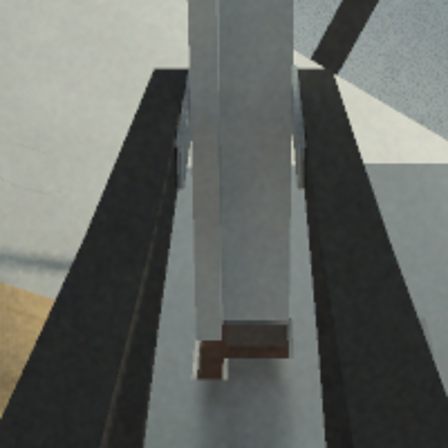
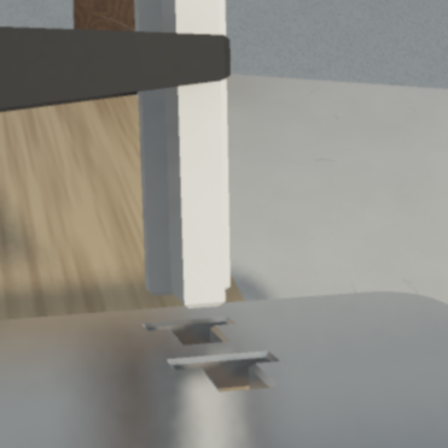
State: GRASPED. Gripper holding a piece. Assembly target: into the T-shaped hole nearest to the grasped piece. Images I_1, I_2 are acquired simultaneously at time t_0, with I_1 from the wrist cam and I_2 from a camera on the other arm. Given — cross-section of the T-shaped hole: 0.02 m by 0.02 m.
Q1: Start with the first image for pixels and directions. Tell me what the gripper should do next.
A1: It's lined up and straight, so push it straight in.
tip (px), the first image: (243, 308)
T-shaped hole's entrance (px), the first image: (244, 337)
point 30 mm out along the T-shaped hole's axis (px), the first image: (242, 224)
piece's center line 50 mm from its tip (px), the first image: (242, 109)
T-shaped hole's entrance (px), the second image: (195, 330)
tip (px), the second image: (194, 298)
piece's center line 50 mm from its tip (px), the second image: (188, 80)
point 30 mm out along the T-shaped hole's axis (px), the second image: (191, 205)
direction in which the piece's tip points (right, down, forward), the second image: [0.05, 0.98, 0.19]
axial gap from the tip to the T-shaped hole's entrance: 8 mm
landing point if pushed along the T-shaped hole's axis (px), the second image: (195, 330)
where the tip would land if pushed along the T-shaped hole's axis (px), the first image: (244, 337)
